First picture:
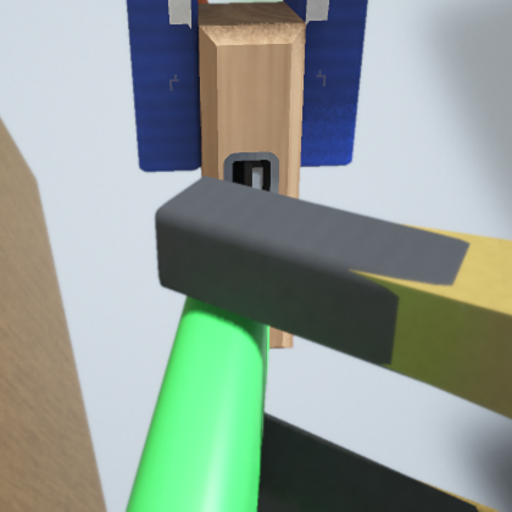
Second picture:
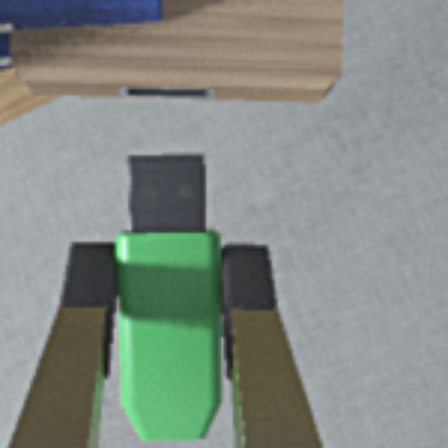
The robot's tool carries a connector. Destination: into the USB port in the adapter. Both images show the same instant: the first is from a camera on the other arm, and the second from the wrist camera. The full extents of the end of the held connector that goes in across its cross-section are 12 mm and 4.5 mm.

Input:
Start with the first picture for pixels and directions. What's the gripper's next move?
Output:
Tilt the connector's back end 11° right, pivoting on its leading end. Move the connector 1.6 mm right. Then guide it straight in.
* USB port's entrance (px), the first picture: (251, 203)
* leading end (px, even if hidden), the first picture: (245, 240)
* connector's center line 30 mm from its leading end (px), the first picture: (208, 460)
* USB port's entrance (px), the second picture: (167, 92)
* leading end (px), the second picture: (166, 154)
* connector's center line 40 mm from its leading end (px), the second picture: (172, 403)
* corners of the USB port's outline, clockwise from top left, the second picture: (126, 87), (208, 89), (207, 97), (127, 95)
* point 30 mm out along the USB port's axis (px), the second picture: (162, 285)
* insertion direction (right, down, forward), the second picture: [0.02, -1.00, 0.05]
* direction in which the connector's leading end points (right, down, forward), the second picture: [-0.02, -0.99, -0.14]
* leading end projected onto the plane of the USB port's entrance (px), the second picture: (167, 94)
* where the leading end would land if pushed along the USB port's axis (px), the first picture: (238, 204)
